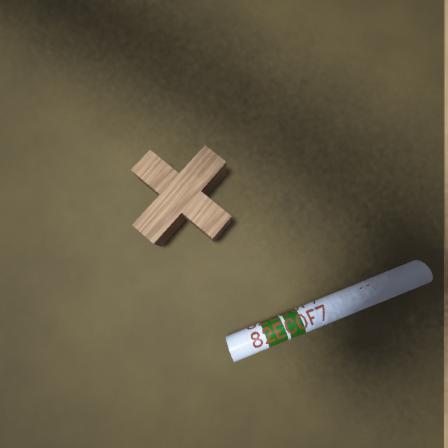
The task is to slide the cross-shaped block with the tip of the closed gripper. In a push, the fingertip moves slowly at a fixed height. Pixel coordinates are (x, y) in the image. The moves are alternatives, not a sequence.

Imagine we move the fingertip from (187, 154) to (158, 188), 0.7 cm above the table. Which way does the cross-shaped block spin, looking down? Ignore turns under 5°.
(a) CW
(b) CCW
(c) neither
b

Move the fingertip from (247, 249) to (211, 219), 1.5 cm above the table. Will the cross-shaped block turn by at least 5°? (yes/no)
no

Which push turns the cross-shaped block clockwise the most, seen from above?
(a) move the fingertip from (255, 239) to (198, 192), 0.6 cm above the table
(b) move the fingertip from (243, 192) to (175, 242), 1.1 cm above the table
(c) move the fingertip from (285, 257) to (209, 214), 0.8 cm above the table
(b)

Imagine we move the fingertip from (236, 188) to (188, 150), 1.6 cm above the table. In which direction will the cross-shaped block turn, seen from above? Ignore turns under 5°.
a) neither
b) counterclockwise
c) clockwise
b

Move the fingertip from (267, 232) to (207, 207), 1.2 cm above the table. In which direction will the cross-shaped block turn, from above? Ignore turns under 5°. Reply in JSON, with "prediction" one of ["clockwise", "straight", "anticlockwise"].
{"prediction": "straight"}

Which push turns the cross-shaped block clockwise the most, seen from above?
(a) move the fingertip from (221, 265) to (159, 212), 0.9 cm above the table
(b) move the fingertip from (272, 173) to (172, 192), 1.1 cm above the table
(a)

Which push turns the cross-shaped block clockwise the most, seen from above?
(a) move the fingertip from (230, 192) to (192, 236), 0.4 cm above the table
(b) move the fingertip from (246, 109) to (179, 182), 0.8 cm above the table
(a)
